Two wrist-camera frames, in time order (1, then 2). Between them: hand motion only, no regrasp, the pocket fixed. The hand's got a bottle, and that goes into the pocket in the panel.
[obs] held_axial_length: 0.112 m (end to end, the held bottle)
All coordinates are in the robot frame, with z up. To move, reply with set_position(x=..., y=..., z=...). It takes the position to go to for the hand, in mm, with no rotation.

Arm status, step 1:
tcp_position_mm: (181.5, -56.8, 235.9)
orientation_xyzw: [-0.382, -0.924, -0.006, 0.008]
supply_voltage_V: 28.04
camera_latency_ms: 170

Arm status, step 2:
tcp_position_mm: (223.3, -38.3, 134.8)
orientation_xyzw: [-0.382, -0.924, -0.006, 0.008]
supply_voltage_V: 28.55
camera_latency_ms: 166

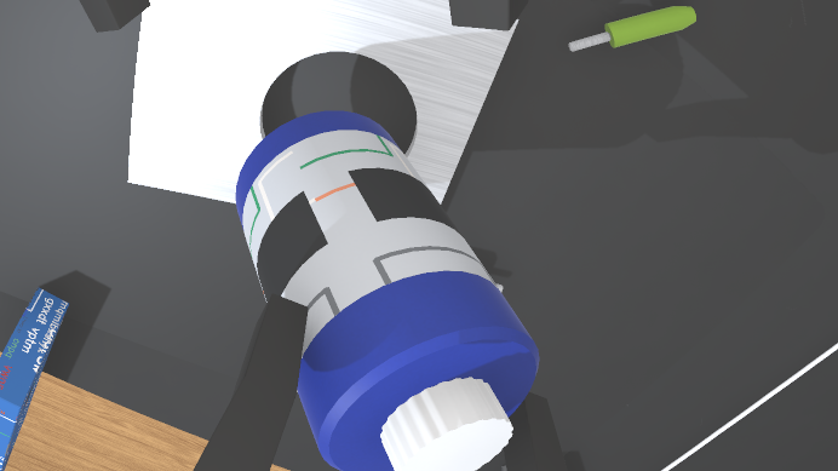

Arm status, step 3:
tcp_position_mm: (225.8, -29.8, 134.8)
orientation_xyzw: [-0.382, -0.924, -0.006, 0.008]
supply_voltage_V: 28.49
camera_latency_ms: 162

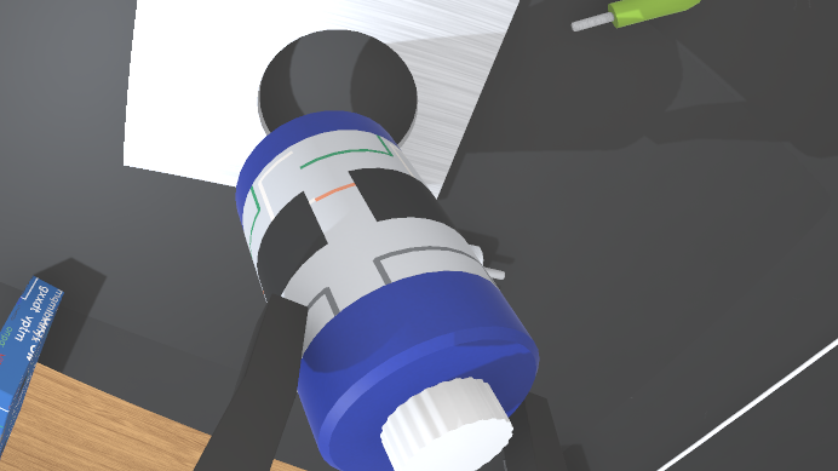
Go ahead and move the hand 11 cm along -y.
set_position(x=225.8, y=-139.8, z=134.8)
